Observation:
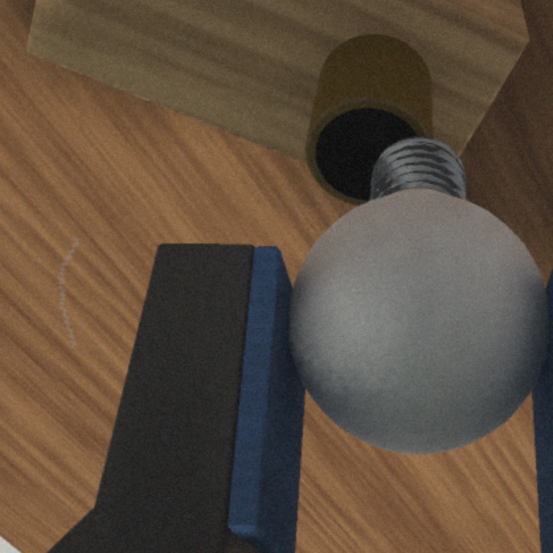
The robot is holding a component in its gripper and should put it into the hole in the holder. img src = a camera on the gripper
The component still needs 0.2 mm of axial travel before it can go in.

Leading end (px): [419, 175]
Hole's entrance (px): [369, 156]
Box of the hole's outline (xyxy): [315, 108, 422, 200]
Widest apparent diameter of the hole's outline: 108 px
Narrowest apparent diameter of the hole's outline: 92 px
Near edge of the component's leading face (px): [421, 135]
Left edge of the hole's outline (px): [315, 153]
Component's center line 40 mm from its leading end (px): [418, 417]
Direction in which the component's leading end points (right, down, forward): [0.02, -0.63, 0.78]
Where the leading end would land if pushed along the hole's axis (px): [419, 174]
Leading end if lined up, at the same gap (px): [369, 156]
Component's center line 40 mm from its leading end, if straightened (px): [418, 417]
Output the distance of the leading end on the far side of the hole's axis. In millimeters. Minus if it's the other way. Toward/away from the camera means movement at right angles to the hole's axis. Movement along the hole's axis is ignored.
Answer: 2.3
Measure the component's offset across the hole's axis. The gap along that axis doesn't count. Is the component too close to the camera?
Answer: No.
